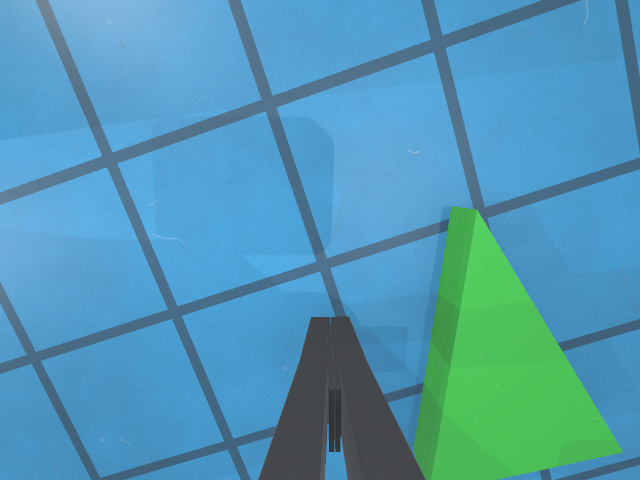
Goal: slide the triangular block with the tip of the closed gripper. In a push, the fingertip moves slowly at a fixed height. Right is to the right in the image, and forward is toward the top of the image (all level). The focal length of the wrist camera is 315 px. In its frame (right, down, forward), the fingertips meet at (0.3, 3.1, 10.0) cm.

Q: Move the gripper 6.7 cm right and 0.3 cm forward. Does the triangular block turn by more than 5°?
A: Yes.
